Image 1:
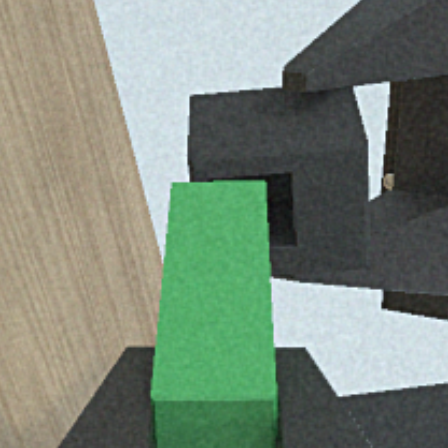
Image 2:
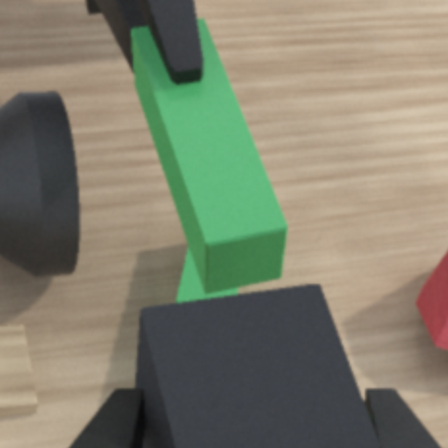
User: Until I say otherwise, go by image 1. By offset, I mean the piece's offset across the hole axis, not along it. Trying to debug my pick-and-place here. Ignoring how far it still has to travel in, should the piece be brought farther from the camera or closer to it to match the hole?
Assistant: Farther
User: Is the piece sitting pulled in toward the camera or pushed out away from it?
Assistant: Pulled in toward the camera, 12.5 mm.
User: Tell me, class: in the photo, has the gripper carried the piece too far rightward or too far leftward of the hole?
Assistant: It has carried it too far leftward.
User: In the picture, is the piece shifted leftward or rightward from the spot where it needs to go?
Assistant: It's shifted leftward.
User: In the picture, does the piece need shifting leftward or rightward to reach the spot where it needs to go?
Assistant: It needs shifting rightward.
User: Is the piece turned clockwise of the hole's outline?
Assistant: Yes.
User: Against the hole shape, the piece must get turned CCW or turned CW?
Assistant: CCW
